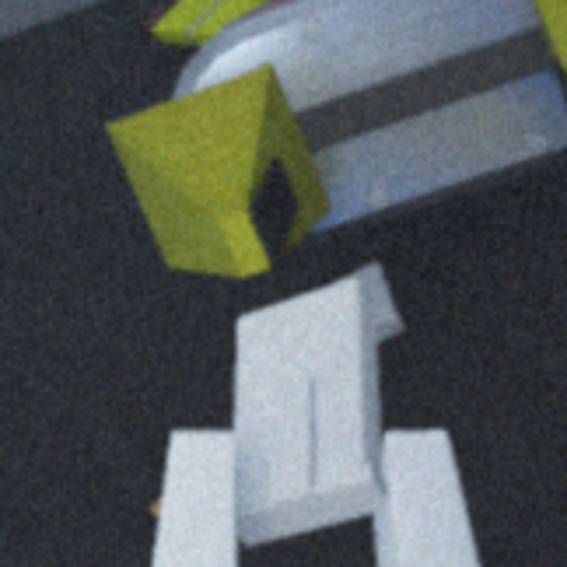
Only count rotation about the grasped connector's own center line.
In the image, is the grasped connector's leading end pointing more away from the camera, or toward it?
Away
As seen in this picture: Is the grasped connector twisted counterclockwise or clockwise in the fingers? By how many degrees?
Counterclockwise, 29°
